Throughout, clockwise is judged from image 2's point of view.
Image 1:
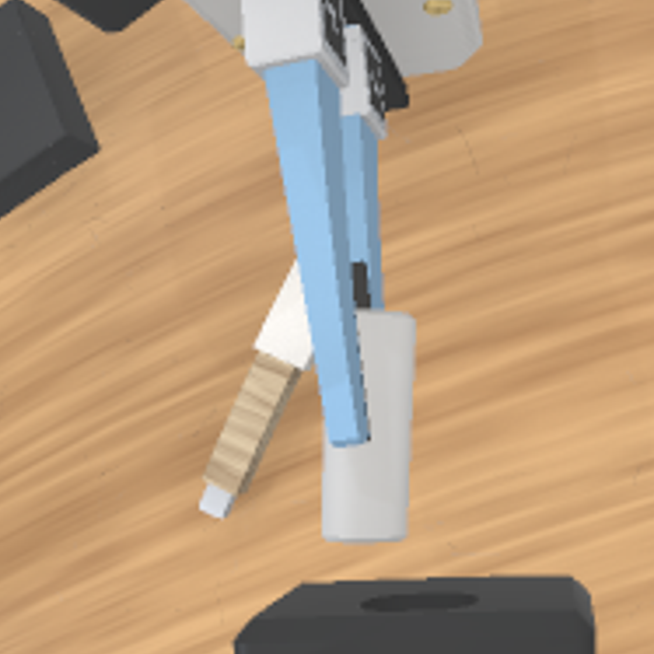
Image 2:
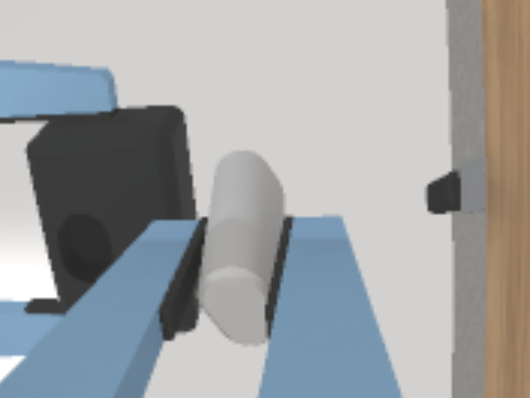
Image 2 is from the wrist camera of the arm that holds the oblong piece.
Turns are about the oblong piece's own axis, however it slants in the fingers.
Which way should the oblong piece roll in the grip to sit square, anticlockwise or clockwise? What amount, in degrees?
Clockwise, 27 degrees
